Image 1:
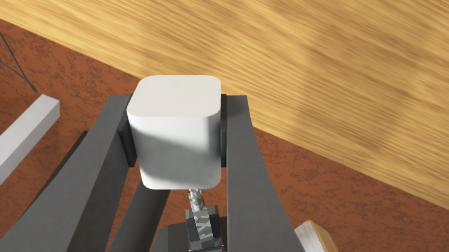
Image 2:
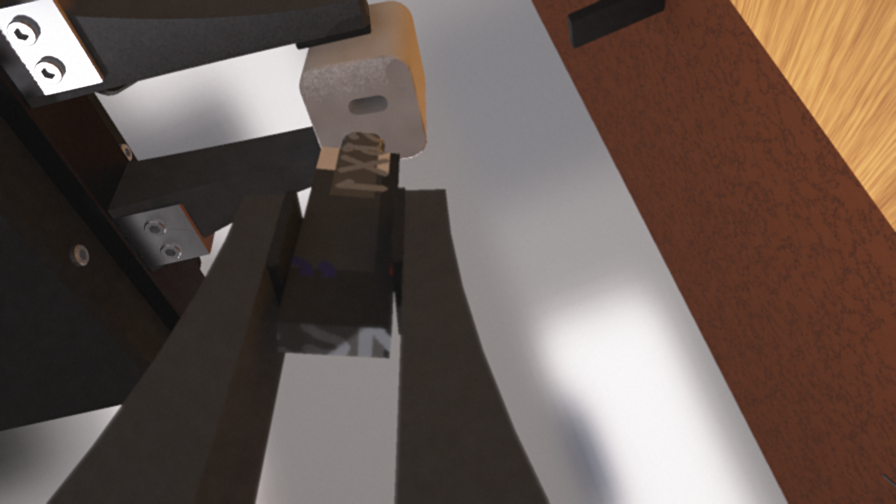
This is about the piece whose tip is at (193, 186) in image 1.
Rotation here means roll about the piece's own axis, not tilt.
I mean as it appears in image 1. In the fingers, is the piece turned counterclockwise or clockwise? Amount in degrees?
counterclockwise, 8 degrees

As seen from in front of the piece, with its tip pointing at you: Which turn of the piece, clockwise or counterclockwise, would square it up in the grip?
clockwise
